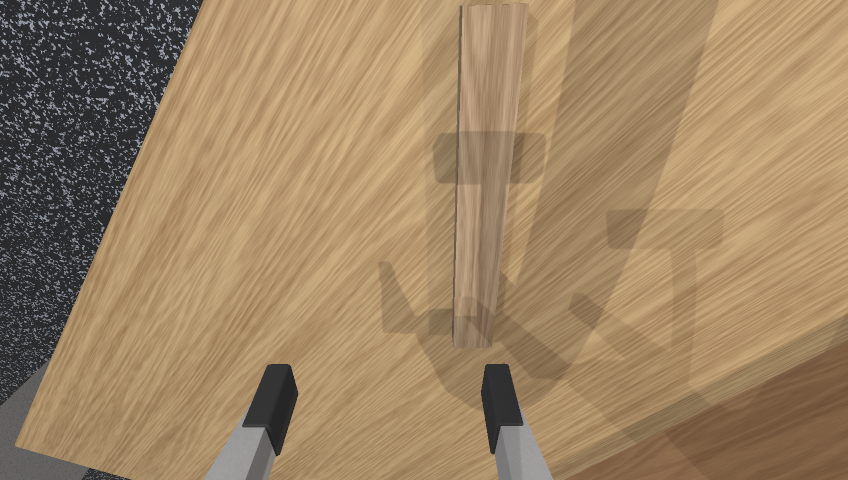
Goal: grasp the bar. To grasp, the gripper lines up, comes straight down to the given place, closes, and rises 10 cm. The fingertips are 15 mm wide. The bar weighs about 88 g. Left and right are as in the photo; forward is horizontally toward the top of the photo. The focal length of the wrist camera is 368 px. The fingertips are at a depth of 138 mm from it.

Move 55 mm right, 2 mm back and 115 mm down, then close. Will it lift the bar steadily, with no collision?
No
